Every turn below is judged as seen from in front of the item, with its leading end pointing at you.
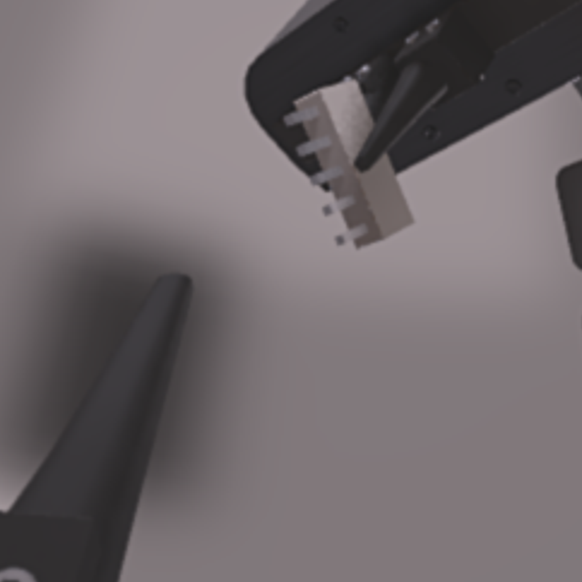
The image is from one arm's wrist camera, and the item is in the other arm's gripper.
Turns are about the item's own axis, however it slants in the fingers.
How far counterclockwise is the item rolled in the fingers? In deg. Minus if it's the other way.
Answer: -5
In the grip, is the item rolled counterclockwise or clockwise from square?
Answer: clockwise
